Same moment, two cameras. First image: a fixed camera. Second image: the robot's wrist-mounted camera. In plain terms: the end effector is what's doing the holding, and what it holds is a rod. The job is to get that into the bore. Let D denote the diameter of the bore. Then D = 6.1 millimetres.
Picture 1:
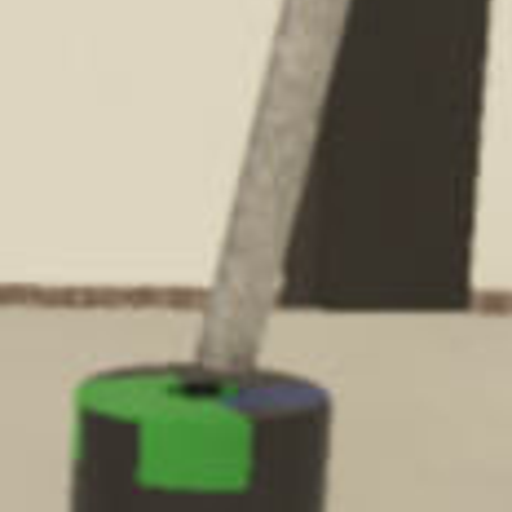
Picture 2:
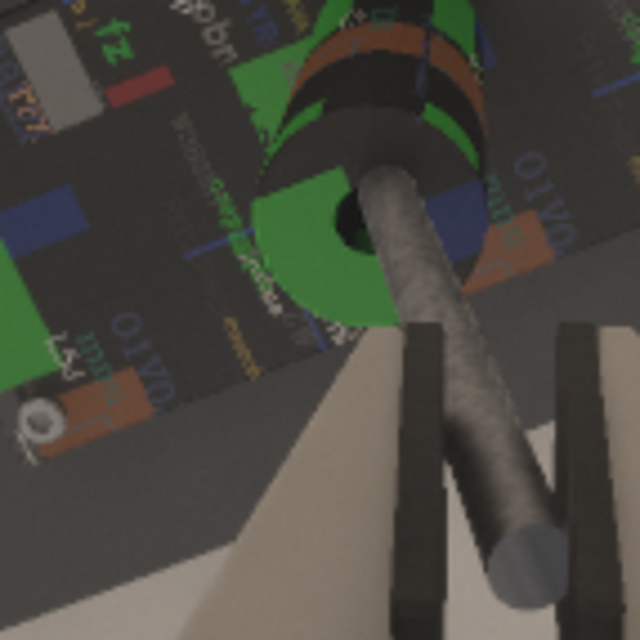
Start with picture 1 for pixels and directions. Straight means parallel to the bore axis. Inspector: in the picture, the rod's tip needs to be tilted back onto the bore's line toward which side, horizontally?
Right
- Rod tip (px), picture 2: (386, 193)
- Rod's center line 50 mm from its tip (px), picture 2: (511, 511)
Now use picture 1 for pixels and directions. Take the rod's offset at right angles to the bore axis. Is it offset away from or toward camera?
Away
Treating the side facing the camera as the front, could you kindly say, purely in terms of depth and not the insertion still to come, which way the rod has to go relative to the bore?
Toward the front
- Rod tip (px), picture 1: (223, 364)
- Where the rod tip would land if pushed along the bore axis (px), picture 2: (387, 187)
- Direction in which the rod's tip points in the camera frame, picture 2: [-0.17, -0.19, 0.97]
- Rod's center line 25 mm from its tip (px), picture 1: (302, 50)
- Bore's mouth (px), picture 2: (369, 220)
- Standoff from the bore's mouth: 1 mm
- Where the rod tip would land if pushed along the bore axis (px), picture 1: (222, 382)
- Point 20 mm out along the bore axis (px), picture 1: (216, 134)
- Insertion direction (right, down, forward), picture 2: [0.01, -0.20, 0.98]
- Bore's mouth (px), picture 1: (203, 390)
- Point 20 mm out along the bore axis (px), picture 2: (353, 321)
